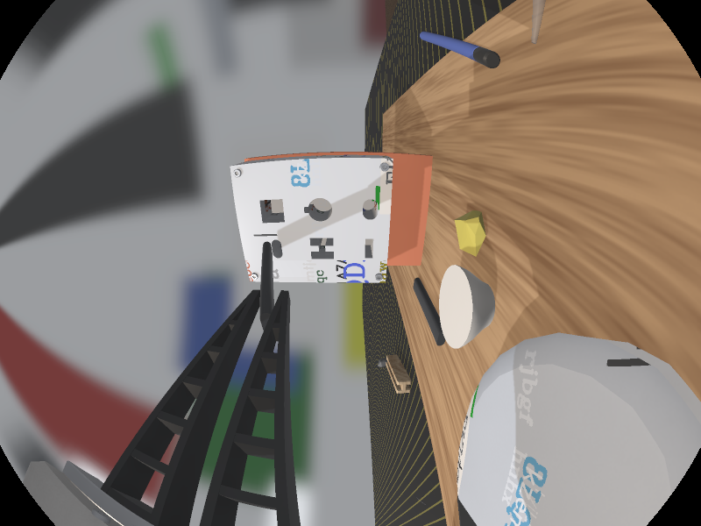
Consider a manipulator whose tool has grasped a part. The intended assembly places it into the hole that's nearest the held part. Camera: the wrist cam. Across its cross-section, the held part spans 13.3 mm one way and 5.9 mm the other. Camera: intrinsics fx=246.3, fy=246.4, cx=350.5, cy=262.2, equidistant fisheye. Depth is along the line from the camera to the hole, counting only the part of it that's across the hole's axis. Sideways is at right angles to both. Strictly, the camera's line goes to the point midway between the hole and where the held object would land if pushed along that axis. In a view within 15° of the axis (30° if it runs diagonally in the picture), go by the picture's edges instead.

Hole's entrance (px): (277, 249)
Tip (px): (267, 250)
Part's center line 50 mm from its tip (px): (267, 291)
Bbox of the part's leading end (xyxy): [262, 241, 272, 258]
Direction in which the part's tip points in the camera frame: [-0.28, -0.48, 0.83]
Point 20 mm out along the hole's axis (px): (269, 262)
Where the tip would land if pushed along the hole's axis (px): (271, 245)
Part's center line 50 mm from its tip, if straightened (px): (241, 291)
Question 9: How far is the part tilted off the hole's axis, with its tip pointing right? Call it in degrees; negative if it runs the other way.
-14
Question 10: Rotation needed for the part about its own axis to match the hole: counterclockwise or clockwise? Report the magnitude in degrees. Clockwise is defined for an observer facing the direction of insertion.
0 degrees
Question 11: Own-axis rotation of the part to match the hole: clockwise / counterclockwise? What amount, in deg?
0 degrees
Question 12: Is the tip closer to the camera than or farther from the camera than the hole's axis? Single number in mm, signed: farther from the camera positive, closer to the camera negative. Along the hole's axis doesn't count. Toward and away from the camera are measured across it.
-0.1
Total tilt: 17 degrees
